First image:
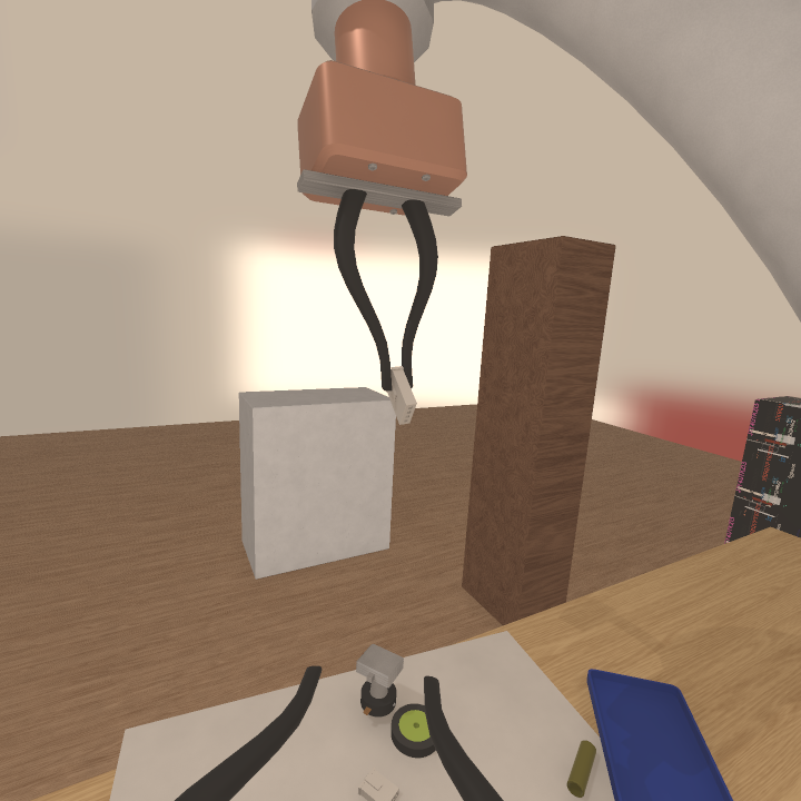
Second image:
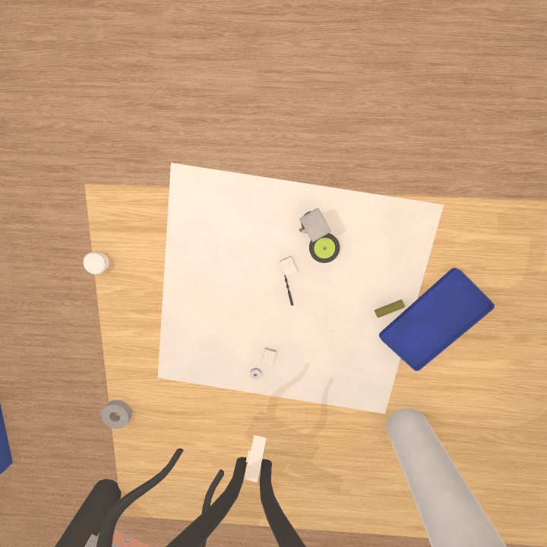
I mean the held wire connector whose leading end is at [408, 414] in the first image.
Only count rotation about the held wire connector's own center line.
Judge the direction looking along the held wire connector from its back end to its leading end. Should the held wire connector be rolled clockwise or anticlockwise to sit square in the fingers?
anticlockwise
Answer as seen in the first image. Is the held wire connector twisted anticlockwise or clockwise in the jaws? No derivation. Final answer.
anticlockwise
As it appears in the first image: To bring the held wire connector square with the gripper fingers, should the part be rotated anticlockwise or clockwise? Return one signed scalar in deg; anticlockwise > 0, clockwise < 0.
-8
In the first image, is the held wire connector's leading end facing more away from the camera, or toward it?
toward
